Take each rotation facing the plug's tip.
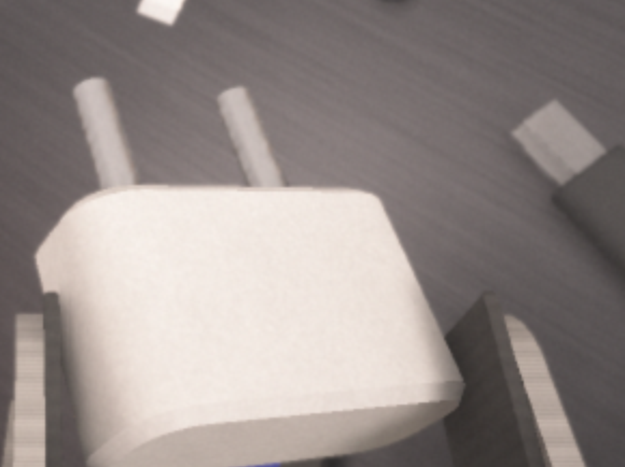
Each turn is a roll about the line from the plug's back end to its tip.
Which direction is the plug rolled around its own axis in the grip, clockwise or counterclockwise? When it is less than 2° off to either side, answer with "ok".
counterclockwise
